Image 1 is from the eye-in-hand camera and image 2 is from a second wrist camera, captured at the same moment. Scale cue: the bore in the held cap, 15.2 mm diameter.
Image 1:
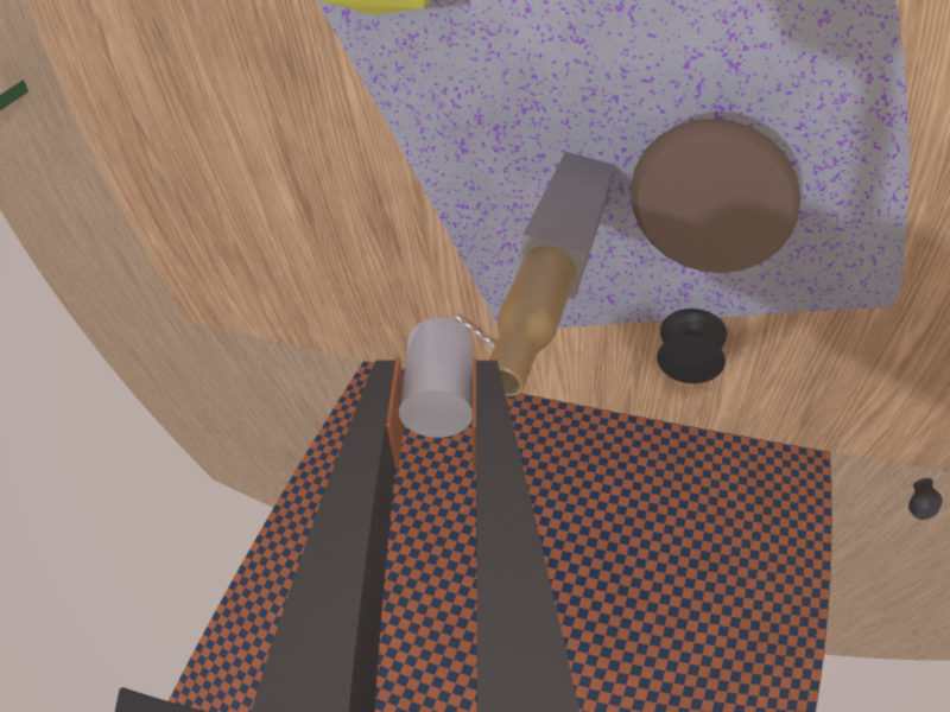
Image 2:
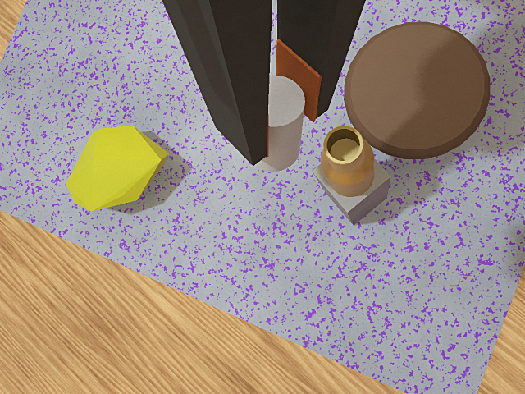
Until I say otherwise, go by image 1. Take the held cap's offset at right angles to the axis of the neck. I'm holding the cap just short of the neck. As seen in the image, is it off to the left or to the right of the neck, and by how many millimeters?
To the left, 21 mm
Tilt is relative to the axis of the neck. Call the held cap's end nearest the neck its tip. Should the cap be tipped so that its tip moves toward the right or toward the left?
Its tip should move toward the right.
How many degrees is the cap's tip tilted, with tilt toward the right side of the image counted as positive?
-17°
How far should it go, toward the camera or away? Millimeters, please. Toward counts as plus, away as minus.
-9 mm
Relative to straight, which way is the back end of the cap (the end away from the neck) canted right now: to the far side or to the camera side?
Camera side
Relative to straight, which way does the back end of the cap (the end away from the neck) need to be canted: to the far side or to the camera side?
Far side
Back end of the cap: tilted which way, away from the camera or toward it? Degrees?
Toward the camera, 13°
